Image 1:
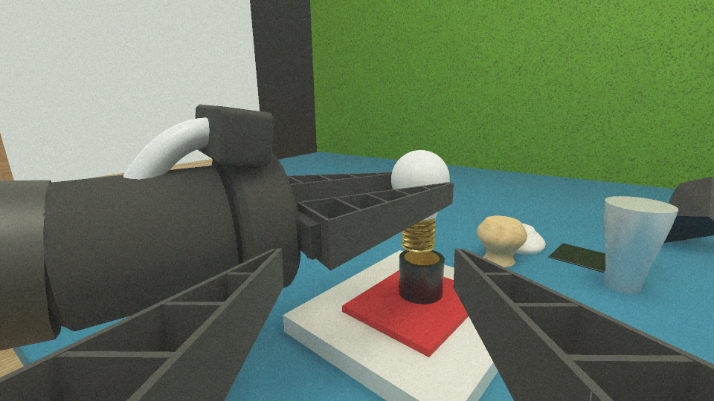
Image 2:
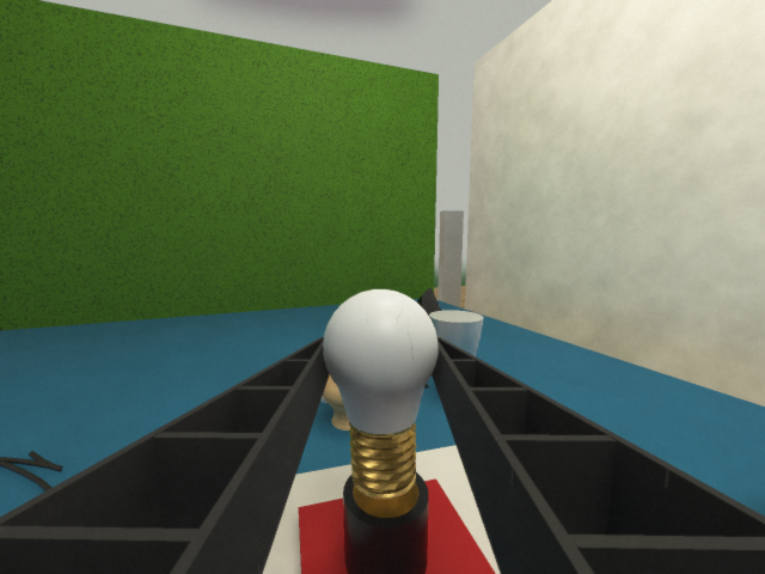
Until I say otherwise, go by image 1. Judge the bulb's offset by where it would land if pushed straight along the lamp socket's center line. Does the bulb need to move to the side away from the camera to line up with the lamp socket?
Yes
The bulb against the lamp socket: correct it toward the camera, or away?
away
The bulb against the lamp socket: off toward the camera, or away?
toward the camera
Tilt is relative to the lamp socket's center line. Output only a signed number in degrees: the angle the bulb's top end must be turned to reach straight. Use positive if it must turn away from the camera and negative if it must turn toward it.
-1.6
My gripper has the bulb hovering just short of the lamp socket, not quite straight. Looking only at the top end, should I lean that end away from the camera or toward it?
Toward the camera.
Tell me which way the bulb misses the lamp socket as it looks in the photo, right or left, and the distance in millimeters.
Left, 3.2 millimeters
